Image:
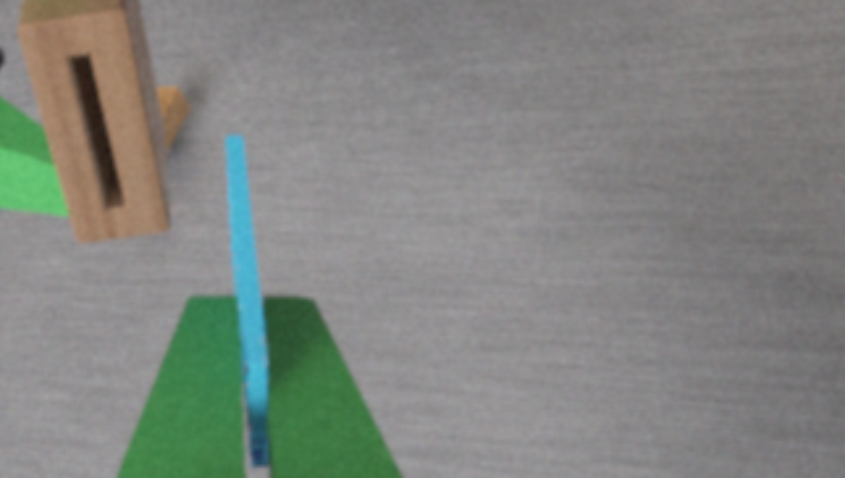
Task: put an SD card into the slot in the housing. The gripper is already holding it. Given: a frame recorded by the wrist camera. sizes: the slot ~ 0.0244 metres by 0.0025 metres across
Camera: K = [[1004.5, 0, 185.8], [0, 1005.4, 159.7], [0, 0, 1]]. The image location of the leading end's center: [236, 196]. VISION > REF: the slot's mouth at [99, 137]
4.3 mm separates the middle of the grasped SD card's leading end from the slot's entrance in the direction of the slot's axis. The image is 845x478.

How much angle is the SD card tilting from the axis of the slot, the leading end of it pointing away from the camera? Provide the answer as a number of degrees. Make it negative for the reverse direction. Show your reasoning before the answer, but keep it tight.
If it were straight, the SD card would be seen about 39° from end-on
It's seen about 51° from end-on
Its back end leans 51 - 39 = 12° away from the camera, so its leading end points towards the camera
Final answer: -12
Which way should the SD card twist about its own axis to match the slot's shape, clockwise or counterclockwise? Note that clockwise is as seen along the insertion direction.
counterclockwise
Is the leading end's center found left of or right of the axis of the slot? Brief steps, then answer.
Leading end at [236, 196], slot at [99, 137]
Gap along the axis ≈ 4.3 mm
Pushed straight in, it lands at [233, 176]
Its miss has a component of 131.3 px right
Scale that way ≈ 7.57 px/mm
Offset = 131.3 / 7.57 = 17.3 mm
Final answer: right
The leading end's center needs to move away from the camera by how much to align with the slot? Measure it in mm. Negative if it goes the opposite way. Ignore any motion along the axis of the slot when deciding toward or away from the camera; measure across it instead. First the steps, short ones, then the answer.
Leading end at [236, 196], slot at [99, 137]
Gap along the axis ≈ 4.3 mm
Pushed straight in, it lands at [233, 176]
Its miss has a component of 47.3 px away from the camera
Scale that way ≈ 6.1 px/mm
Offset = 47.3 / 6.1 = 7.8 mm
Final answer: -7.8
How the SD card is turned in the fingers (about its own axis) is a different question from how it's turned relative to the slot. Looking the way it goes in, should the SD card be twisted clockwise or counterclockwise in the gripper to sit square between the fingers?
It should be twisted clockwise in the gripper.
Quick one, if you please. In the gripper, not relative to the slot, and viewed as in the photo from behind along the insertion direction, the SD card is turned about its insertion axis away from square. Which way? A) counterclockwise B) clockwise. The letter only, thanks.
A
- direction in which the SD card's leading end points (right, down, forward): [-0.04, -0.75, 0.67]
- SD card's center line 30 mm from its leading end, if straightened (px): [262, 371]
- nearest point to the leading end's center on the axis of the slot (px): [99, 157]
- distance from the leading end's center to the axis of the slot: 19.0 mm
